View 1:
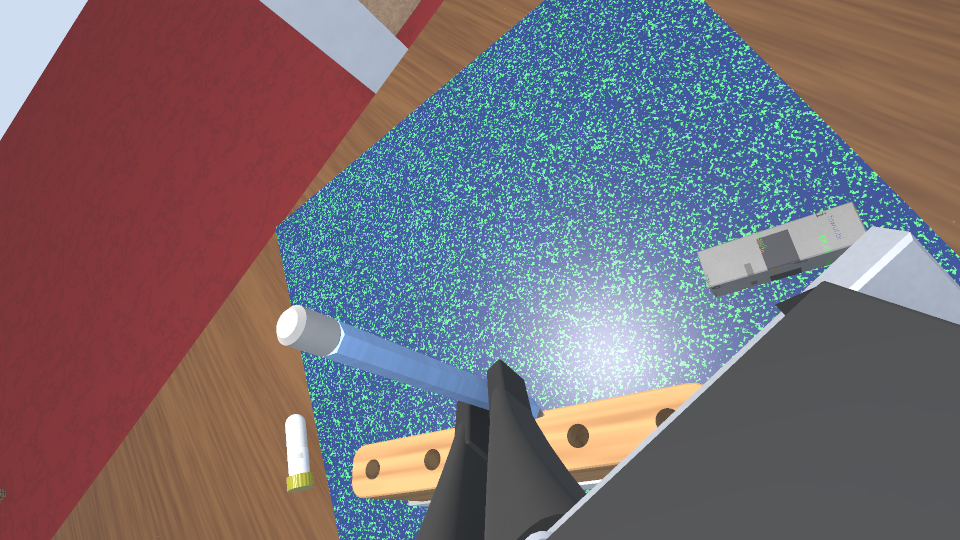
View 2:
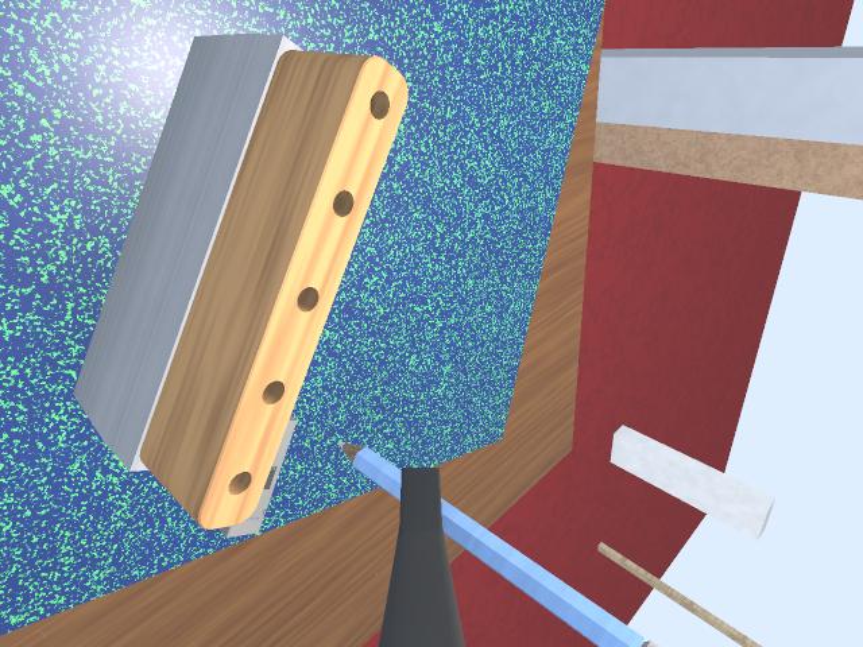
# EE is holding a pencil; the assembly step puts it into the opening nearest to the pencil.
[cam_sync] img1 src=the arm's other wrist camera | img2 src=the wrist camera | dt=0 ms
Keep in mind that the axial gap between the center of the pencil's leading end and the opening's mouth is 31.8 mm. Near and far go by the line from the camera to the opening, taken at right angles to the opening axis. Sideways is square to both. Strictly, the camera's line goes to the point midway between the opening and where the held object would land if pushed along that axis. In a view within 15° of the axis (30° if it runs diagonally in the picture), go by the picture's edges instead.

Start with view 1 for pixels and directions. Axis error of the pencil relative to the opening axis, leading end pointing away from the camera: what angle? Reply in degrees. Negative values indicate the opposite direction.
0
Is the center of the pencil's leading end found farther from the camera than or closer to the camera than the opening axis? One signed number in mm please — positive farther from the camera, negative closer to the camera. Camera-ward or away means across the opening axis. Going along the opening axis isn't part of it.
-0.6
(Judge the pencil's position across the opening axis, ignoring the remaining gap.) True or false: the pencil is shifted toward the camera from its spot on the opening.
True
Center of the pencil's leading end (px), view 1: (543, 415)
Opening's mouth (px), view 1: (577, 435)
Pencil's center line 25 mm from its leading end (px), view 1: (505, 401)
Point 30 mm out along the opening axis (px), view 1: (541, 423)
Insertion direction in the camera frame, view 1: [0.53, 0.36, 0.77]
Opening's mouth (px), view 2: (273, 392)
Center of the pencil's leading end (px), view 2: (339, 442)
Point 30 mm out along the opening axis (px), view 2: (332, 434)
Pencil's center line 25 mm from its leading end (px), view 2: (399, 484)
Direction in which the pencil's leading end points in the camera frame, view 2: [-0.75, -0.34, 0.57]
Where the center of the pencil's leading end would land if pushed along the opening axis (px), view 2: (277, 398)
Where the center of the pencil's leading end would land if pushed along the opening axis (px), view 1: (581, 428)
